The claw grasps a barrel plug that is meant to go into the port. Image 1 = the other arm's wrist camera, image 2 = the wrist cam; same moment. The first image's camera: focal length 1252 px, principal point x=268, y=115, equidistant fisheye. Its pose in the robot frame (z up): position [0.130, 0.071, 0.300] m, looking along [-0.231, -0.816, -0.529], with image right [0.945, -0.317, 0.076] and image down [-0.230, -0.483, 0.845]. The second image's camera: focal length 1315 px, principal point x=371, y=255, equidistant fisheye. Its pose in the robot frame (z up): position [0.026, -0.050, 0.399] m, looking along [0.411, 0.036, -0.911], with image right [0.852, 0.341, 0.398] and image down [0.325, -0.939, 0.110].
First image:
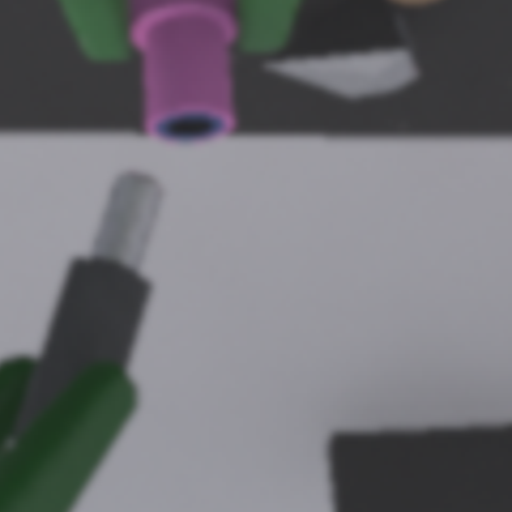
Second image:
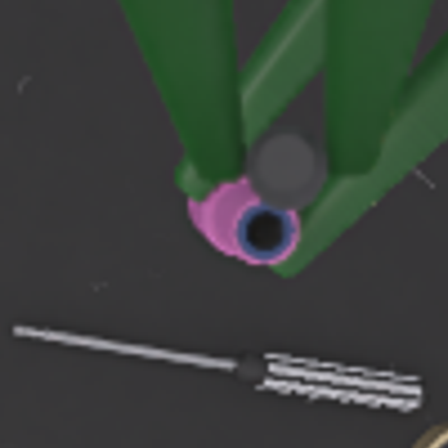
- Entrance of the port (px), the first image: x=190, y=126
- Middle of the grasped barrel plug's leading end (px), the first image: x=141, y=179
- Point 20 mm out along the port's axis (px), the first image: x=201, y=292
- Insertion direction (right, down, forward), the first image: [-0.08, -0.91, 0.42]
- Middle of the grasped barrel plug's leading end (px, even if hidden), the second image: x=286, y=178
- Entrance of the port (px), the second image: x=265, y=231
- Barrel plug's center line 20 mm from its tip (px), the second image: x=286, y=171
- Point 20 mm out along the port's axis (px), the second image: x=304, y=262
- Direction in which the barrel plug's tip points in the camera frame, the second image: [-0.06, -0.01, 1.00]
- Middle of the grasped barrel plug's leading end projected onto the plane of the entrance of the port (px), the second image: x=270, y=168
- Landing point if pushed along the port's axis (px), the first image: x=138, y=103

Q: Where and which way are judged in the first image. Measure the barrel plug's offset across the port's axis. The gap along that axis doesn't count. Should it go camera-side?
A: No.

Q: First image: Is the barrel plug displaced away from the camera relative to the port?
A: No

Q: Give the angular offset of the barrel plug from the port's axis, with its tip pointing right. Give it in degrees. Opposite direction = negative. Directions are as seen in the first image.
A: 19.4

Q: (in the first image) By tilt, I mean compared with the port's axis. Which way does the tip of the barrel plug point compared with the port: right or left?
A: Right

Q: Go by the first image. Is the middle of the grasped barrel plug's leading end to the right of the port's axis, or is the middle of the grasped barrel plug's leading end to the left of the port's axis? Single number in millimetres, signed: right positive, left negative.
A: -5.7

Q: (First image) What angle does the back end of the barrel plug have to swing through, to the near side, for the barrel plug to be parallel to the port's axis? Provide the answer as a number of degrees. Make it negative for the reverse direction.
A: 1.9
